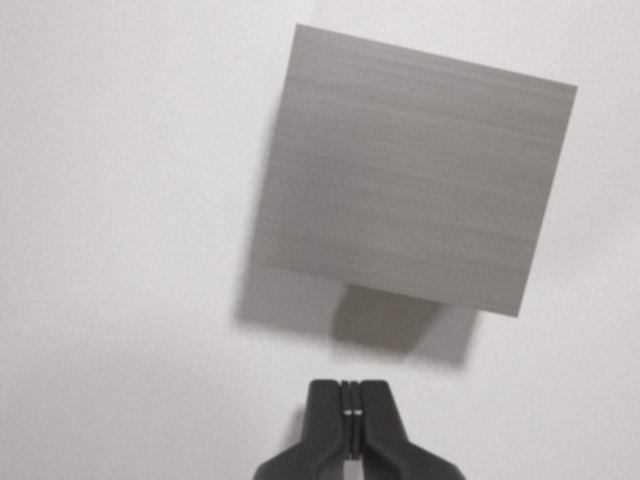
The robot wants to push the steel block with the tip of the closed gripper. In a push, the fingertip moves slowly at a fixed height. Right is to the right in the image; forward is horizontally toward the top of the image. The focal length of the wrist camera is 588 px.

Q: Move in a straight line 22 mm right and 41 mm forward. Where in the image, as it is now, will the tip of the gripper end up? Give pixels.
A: [435, 249]

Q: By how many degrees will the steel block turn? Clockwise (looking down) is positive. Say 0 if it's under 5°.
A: -16
